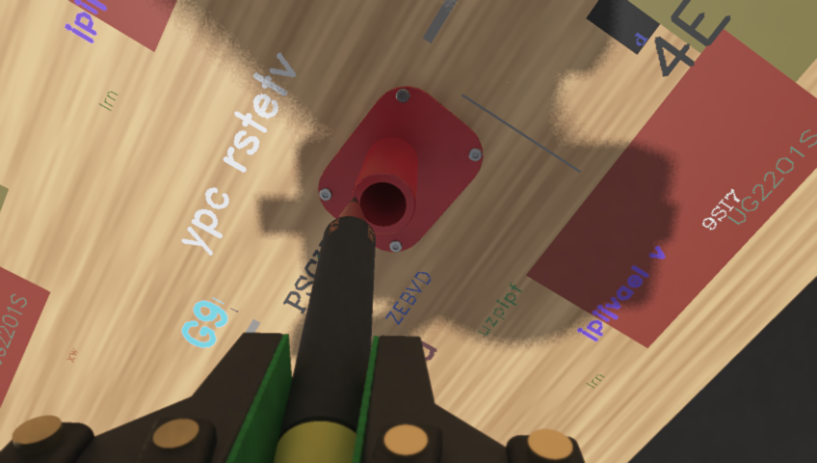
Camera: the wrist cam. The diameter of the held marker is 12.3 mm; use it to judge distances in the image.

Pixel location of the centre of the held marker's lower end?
(354,199)
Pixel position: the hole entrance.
(382,204)
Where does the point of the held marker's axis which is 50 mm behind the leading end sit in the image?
(341,302)
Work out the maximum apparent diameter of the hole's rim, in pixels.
47 px
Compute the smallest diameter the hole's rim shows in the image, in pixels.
44 px
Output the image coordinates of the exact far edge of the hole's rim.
(376,225)
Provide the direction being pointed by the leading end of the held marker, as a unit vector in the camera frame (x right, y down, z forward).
[-0.03, -0.45, 0.89]
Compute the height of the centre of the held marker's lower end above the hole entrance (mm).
3.4 mm
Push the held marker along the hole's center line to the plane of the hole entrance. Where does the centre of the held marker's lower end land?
(356,195)
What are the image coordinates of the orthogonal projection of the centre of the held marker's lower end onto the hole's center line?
(382,208)
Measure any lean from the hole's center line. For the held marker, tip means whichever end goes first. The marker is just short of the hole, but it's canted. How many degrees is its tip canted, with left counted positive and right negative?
+5°
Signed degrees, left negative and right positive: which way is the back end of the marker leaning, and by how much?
+5°
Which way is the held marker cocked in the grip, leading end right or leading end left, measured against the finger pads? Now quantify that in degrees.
Left, 4°
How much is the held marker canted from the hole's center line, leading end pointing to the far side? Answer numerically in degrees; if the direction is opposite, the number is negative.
-3
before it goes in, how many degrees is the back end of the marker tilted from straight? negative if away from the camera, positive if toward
-3°
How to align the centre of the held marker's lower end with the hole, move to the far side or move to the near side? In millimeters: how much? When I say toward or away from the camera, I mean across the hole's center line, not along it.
Far side, 0.5 mm
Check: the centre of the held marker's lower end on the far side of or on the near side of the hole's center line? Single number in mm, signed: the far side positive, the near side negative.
-0.5
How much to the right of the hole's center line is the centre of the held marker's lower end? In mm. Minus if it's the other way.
-7.8
